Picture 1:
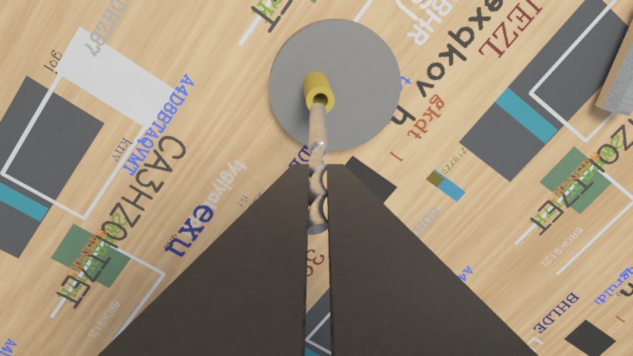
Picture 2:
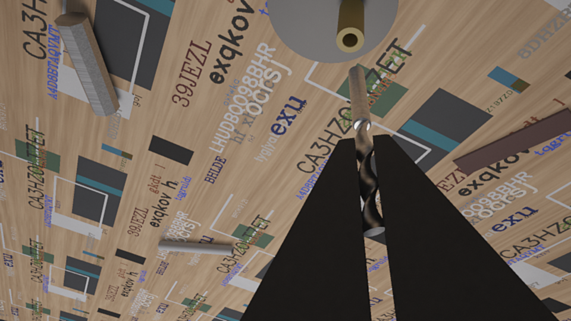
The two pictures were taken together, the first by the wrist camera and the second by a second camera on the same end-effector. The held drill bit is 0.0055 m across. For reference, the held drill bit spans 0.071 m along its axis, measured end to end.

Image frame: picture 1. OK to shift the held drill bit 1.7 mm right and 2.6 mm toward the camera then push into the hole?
Not yet. That move goes the wrong way. Swing the held drill bit's rear end 6° right and 3° toward the camera, pivoting on its leading end. Move the held drill bit 1.7 mm right and 2.6 mm away from the camera. Then push it straight in.
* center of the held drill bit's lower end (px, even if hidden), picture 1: (318,109)
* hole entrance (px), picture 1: (320,100)
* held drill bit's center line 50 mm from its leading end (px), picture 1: (318,181)
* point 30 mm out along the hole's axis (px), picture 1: (328,126)
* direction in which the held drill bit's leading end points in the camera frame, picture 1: [0.00, -0.47, 0.88]
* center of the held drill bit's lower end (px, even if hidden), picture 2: (355,72)
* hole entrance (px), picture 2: (350,40)
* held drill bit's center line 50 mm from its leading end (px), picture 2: (366,167)
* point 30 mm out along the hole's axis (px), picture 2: (347,87)
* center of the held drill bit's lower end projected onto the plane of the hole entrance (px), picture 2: (356,44)
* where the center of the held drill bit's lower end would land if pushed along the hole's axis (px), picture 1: (314,95)

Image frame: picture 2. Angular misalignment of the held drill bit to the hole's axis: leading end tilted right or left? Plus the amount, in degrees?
left, 4°
